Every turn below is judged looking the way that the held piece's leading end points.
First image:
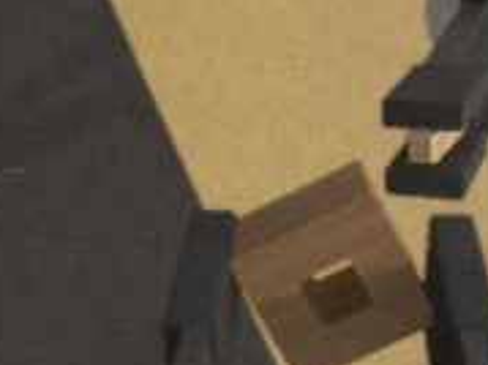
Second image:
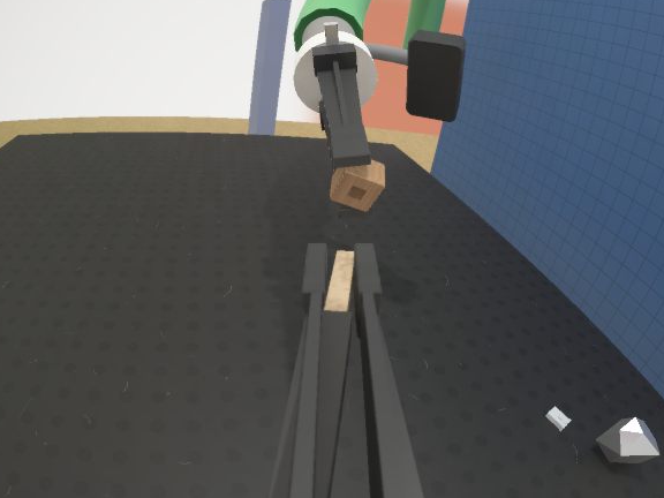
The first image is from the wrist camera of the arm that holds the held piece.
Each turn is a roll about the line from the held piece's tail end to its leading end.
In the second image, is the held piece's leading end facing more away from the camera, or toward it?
toward

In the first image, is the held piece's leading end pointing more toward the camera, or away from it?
away

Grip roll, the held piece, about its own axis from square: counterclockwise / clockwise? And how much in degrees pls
counterclockwise, 27.4°
